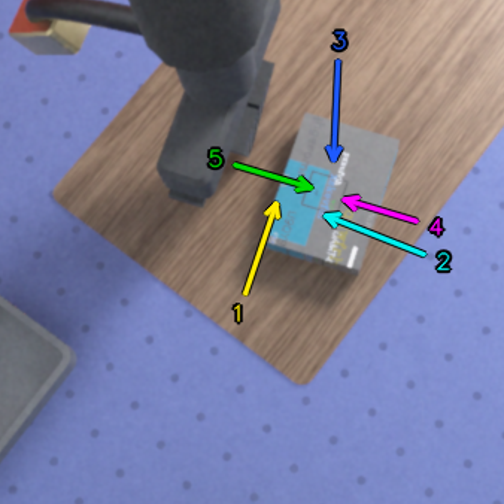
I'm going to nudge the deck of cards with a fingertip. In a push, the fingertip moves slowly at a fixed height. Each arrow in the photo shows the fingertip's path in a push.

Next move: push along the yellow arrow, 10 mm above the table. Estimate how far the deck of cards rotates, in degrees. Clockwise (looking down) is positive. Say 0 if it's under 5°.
18
